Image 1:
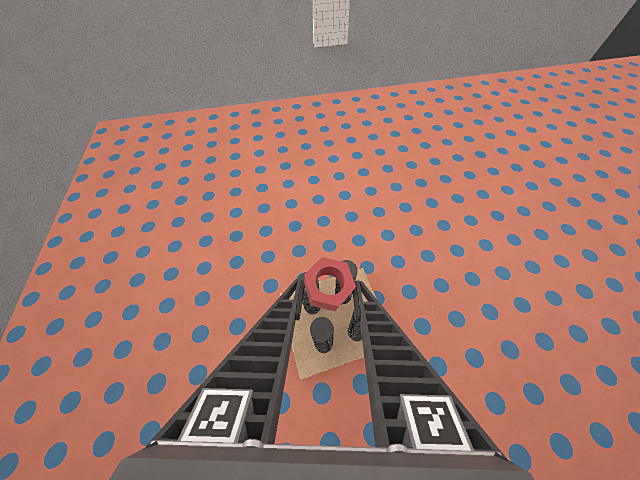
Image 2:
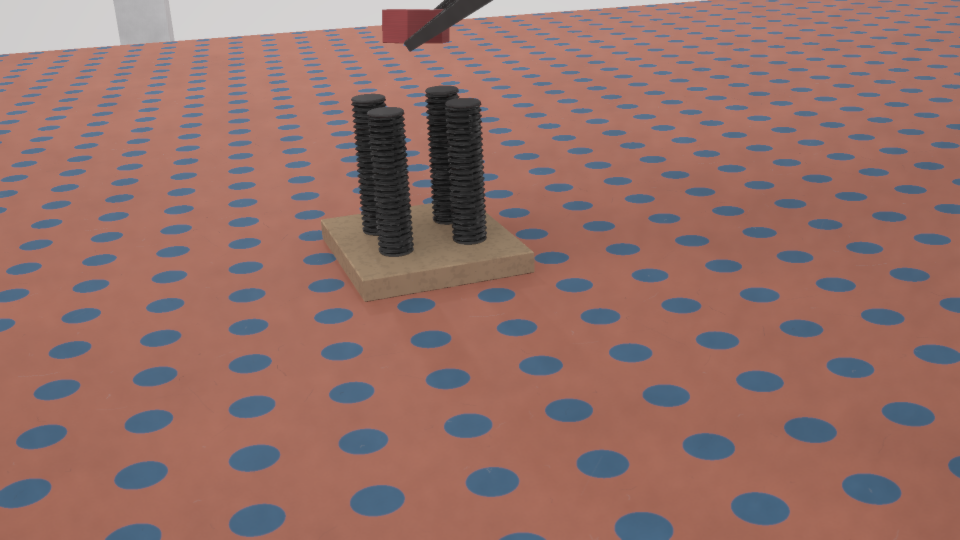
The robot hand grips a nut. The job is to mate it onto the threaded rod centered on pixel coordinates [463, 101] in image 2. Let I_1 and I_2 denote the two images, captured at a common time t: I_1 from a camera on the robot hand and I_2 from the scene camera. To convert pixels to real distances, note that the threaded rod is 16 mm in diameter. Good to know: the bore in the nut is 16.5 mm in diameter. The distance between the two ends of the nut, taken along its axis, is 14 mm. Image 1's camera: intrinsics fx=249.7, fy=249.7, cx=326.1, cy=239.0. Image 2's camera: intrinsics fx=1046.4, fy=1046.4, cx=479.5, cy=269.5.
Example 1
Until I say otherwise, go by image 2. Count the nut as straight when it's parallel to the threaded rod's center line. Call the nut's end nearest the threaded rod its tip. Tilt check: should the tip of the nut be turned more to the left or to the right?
right
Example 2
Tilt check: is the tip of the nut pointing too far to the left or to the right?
left
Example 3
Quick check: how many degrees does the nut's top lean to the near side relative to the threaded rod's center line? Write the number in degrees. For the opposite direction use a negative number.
-7
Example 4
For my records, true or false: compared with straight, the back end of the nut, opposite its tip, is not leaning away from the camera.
False
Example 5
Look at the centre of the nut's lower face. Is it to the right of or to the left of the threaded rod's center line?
Left
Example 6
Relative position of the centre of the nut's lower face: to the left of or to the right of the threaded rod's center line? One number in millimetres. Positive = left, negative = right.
+18
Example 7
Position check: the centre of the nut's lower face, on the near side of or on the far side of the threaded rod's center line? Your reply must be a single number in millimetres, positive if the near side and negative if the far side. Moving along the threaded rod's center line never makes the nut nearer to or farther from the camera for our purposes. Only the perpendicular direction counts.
-4
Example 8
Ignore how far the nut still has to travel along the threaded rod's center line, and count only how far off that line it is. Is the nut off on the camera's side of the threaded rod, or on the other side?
the other side
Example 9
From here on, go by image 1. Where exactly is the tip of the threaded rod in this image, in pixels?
(321, 328)
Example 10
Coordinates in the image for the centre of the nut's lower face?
(327, 287)
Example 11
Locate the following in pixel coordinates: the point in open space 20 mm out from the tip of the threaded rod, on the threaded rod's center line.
(320, 321)
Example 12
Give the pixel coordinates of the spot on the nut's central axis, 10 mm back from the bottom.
(329, 282)
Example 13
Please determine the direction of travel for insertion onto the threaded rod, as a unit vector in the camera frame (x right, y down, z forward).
[0.01, 0.51, 0.86]
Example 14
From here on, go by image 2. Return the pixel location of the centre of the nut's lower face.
(416, 42)
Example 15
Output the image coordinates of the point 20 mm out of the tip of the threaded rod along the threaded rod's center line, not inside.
(460, 54)
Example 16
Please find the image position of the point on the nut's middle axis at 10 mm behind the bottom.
(416, 18)
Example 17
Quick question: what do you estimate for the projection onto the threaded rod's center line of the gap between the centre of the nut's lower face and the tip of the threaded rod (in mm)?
25
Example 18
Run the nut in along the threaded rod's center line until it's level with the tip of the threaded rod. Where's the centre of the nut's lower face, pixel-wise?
(420, 101)
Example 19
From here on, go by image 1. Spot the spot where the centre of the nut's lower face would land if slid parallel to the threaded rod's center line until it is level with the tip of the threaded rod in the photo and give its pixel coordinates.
(327, 300)
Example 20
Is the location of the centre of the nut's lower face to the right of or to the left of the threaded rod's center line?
Right
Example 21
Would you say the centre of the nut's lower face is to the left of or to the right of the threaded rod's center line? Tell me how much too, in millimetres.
4 mm right
